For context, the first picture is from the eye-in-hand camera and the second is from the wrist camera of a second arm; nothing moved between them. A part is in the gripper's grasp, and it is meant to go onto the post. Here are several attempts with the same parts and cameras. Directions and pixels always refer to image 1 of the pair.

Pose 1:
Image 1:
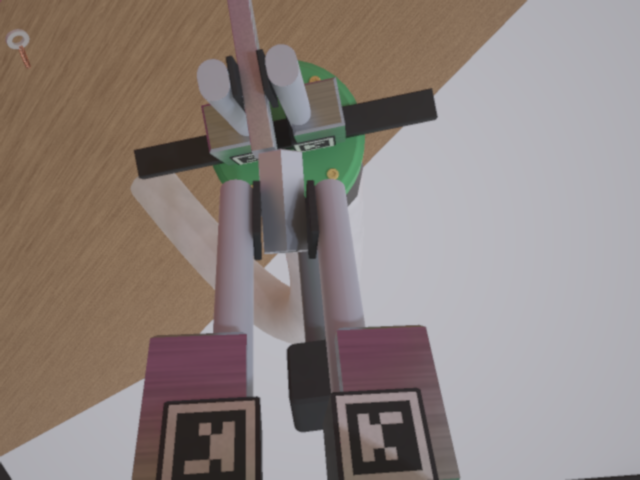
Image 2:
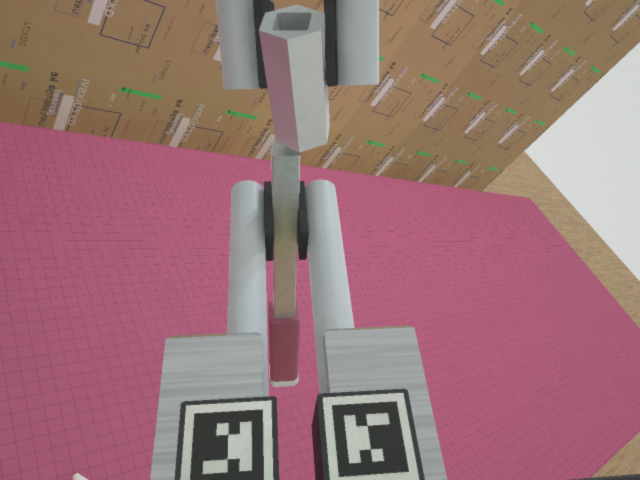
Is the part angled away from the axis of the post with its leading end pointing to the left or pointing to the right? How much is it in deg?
Right, 6°

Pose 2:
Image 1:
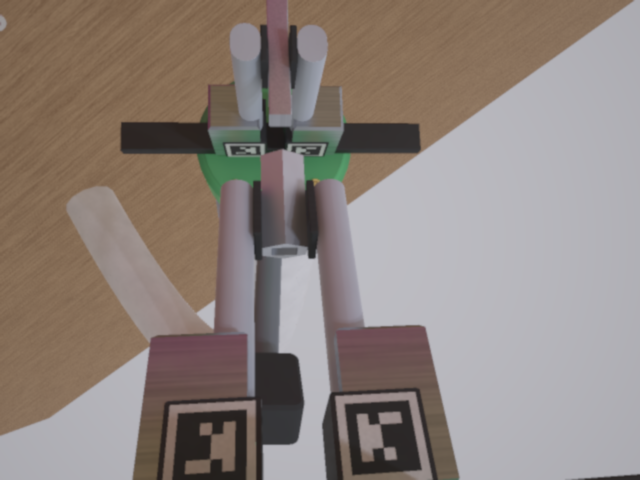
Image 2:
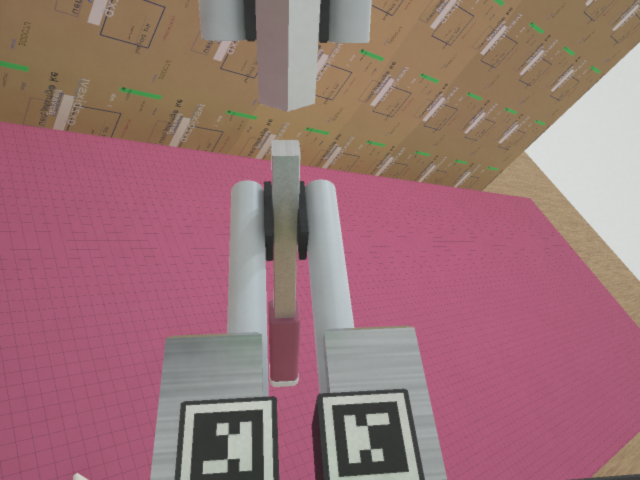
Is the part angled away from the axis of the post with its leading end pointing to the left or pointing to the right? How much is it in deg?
0°

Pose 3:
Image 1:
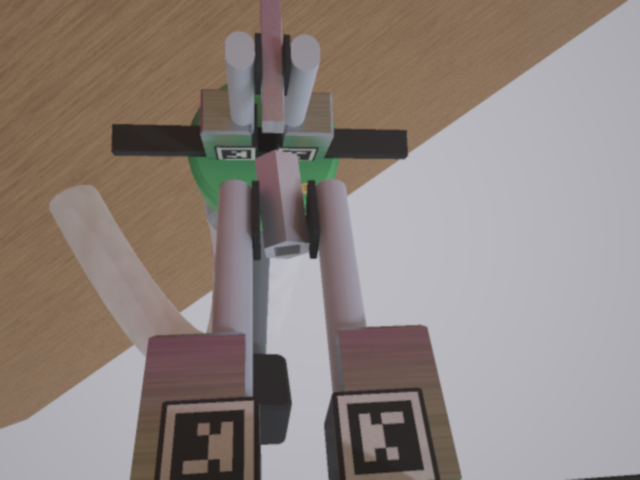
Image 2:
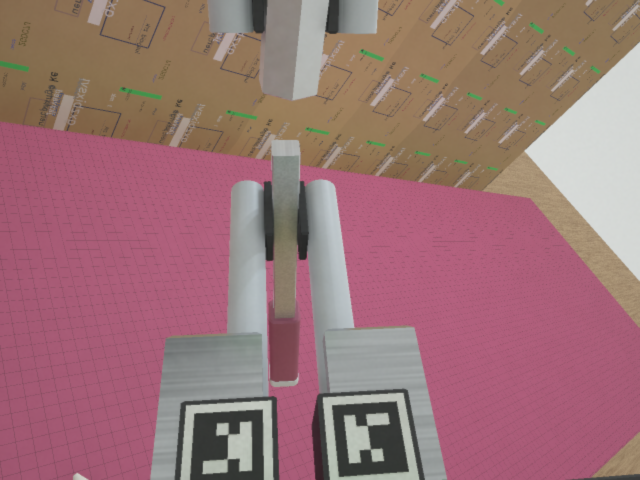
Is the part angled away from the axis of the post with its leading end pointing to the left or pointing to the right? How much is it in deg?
Left, 5°

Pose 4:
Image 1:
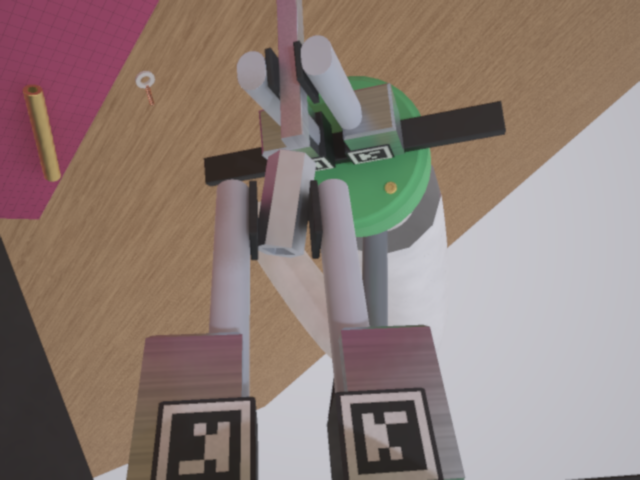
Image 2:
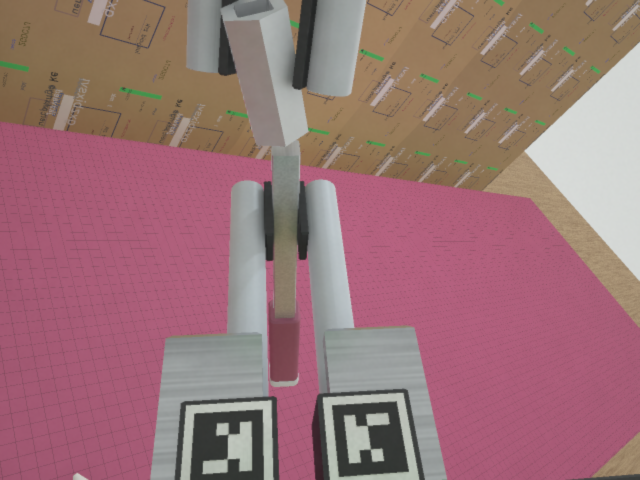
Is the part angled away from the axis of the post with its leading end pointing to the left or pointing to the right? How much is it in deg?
Right, 10°
